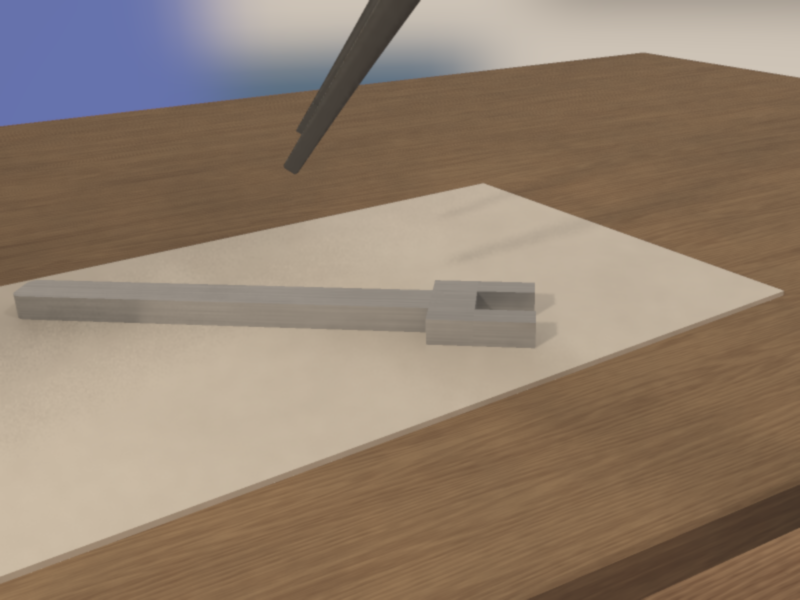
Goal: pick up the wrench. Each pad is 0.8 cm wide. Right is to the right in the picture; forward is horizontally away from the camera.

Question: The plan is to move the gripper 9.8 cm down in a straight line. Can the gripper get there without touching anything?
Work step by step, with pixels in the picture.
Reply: Path of the gripper's tip: [296, 150] to [308, 321]
Height above the table: 9.3 cm to -0.4 cm
After 9.2 cm, a finger hits the table at [317, 288].
Answer: No.
